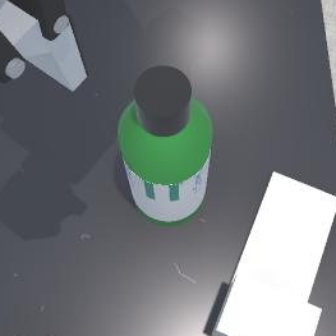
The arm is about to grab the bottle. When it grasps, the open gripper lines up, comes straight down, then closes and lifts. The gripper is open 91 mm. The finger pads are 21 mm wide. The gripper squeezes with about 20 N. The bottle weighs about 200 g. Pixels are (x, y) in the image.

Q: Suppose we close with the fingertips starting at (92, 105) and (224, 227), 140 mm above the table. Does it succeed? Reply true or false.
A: false
